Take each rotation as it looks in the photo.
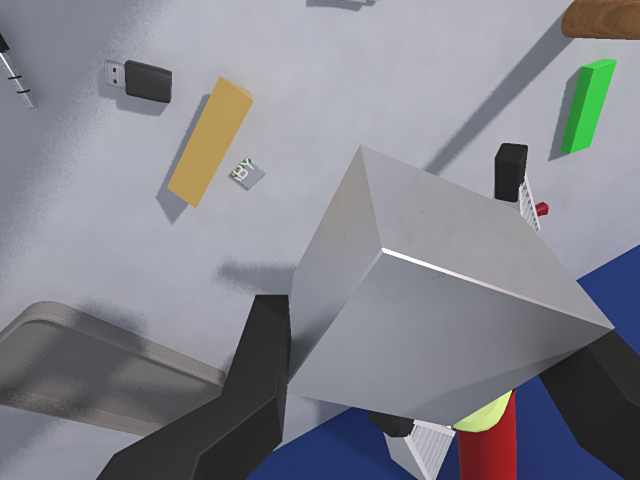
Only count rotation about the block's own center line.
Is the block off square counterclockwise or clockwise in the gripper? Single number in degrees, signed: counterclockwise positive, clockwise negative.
-22
